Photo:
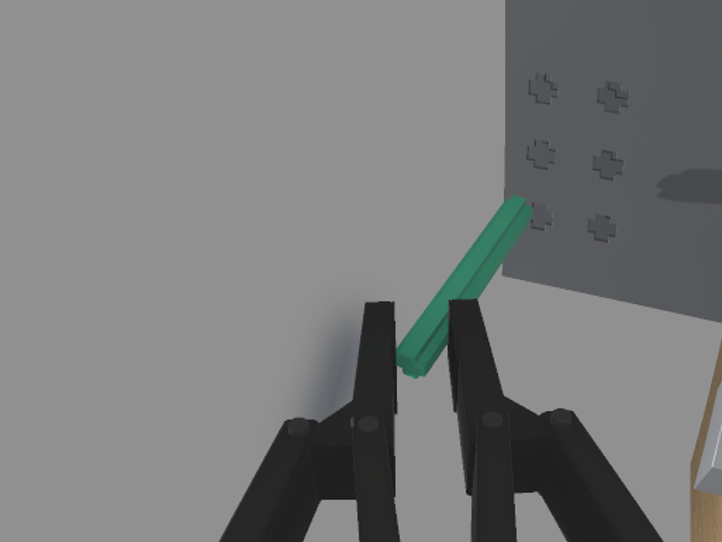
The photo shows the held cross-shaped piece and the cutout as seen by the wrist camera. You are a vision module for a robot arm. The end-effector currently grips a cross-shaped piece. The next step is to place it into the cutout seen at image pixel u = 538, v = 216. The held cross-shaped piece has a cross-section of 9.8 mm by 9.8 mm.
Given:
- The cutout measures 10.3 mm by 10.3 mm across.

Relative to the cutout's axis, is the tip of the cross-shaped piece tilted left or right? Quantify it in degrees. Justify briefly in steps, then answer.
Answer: Tip at (519, 207)
50 mm back along its center line: (450, 306)
If it were straight, that would be at (462, 276)
The difference has a component of 13.2 px left
At about 3.35 px/mm, that's 13.2 / 3.35 = 3.9 mm
Its rear end leans asin(3.9 / 50) = 4° that way, so its tip points right
So: Right, 4 deg
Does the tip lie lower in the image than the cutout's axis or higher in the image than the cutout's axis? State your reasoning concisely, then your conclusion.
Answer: Tip at (519, 207), cutout at (538, 216)
Gap along the axis ≈ 15.6 mm
Pushed straight in, it lands at (533, 190)
Its miss has a component of 24.9 px up in the image
Scale that way ≈ 2.52 px/mm
Offset = 24.9 / 2.52 = 9.9 mm
So: Higher
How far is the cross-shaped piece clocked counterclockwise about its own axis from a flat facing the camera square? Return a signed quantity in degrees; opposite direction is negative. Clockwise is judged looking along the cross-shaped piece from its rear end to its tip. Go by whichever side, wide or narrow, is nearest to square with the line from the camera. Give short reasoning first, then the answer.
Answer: Across its tip, its midline runs from (508, 203) to (531, 210)
Square to the camera, that would run from (509, 199) to (530, 214)
So it's rolled about 24° counterclockwise
So: 24
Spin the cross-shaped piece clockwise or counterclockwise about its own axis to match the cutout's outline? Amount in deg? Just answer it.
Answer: Counterclockwise, 6 deg
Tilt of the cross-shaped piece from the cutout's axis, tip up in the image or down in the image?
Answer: Up
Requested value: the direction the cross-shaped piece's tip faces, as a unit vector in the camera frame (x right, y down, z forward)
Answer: [0.51, -0.65, 0.56]
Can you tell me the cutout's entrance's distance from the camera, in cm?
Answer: 24.4 cm
